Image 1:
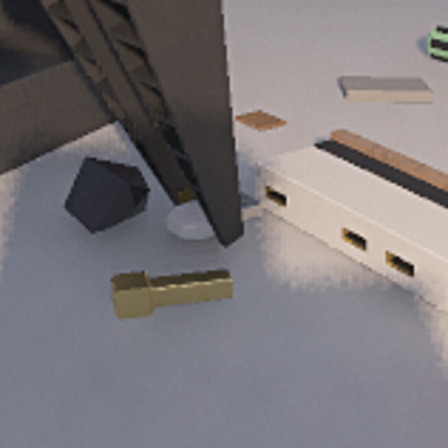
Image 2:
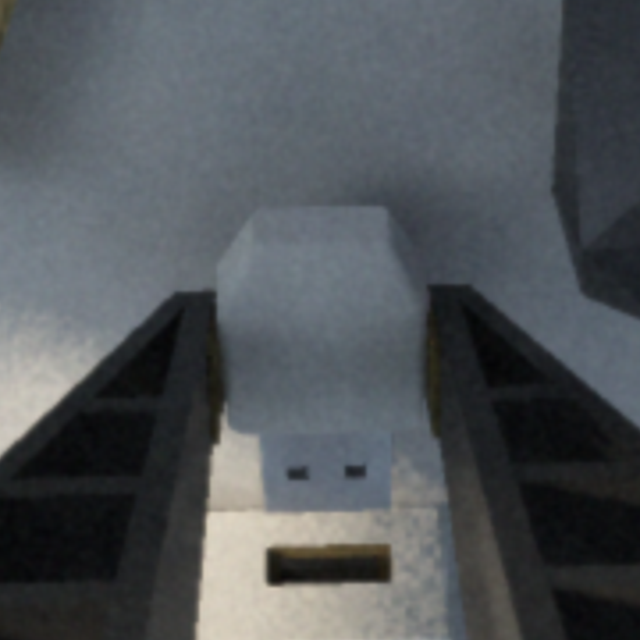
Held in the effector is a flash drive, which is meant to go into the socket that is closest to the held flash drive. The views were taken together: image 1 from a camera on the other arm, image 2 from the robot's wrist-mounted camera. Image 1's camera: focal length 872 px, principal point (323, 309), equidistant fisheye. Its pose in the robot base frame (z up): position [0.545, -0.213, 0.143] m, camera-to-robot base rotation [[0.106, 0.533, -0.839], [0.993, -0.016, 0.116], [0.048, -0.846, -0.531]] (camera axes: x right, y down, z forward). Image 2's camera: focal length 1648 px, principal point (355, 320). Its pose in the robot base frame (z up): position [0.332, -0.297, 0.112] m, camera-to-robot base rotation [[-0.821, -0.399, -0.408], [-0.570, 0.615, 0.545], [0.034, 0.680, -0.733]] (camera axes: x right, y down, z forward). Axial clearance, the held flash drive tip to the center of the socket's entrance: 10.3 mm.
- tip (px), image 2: (327, 495)

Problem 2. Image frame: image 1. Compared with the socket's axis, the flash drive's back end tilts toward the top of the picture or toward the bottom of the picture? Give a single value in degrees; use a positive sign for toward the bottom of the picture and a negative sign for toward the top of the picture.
0
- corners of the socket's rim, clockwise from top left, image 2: (265, 546), (391, 542), (393, 582), (265, 586)
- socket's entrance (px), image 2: (328, 564)
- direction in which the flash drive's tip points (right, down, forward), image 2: [0.01, 0.73, 0.68]
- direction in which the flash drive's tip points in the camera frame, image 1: [0.75, -0.32, 0.58]
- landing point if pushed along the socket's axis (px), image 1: (275, 195)

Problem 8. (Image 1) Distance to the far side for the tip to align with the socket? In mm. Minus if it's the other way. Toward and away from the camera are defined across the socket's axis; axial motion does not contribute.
0.0
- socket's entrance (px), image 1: (275, 196)

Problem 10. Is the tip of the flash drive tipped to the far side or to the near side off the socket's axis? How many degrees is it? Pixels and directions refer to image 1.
0°

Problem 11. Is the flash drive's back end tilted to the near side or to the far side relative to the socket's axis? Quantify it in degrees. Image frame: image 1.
0°
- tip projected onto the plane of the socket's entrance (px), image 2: (329, 565)
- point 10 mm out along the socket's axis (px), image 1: (253, 203)
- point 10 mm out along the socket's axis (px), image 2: (327, 496)
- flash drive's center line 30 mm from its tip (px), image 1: (181, 225)
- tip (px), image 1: (252, 202)

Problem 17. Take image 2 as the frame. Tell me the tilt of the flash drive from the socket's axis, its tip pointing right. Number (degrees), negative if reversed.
0
